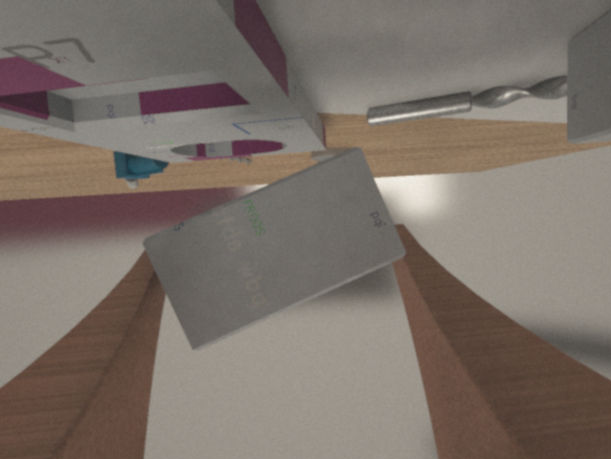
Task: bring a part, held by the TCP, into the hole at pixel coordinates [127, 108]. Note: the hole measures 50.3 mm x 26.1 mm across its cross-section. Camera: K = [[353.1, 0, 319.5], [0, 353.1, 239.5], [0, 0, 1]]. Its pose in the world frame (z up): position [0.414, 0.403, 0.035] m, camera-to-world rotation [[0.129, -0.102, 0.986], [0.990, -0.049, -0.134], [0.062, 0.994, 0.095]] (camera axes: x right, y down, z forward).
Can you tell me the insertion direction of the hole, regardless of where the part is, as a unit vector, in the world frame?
[0.00, 0.00, -1.00]
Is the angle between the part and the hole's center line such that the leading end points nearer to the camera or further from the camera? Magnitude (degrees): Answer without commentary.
9 degrees further
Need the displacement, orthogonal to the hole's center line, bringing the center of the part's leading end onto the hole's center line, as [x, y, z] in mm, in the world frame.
[1.7, -29.6, 0.0]
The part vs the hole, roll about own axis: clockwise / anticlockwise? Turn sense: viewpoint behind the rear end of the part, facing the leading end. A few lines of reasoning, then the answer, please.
Across its leading end, its midline runs from (165, 236) to (347, 157)
Matched to the hole, that would run from (174, 235) to (349, 153)
So it's rolled about 12° clockwise
Answer: clockwise
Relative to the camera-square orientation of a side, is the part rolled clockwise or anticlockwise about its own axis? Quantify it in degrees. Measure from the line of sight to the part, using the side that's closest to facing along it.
3 degrees anticlockwise
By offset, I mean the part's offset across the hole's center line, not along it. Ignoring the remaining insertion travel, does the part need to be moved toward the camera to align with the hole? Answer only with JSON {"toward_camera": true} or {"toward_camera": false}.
{"toward_camera": false}
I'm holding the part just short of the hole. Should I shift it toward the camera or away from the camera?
I should shift it away from the camera.
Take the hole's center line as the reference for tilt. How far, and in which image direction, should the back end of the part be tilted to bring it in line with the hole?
18° to the left
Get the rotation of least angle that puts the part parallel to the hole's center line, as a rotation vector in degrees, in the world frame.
[21, 0, 0]
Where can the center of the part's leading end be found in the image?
(257, 196)
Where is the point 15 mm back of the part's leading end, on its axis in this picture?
(285, 258)
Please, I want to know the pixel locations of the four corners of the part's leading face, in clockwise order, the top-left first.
(146, 237), (355, 146), (342, 165), (179, 236)
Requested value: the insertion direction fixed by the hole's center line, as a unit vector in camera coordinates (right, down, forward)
[-0.06, -0.99, -0.09]
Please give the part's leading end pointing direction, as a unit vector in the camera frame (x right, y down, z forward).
[-0.41, -0.91, -0.05]
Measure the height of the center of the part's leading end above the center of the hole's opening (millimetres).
22.0
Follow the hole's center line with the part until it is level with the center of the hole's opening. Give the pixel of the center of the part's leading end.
(249, 92)
